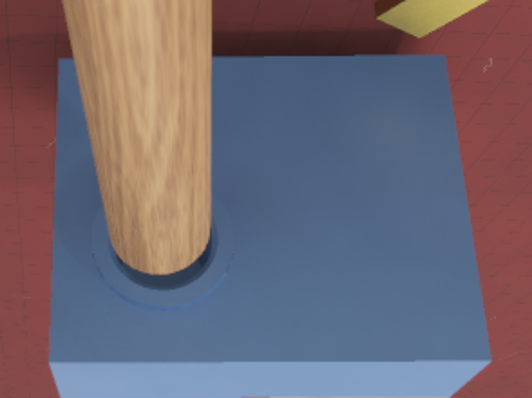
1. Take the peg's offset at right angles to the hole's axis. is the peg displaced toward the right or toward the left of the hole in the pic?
toward the left

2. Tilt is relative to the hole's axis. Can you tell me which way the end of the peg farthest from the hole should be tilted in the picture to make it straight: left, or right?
Right

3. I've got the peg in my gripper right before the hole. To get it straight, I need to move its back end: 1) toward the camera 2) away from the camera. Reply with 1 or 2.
1

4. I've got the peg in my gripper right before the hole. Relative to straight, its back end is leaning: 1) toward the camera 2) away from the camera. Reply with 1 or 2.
2
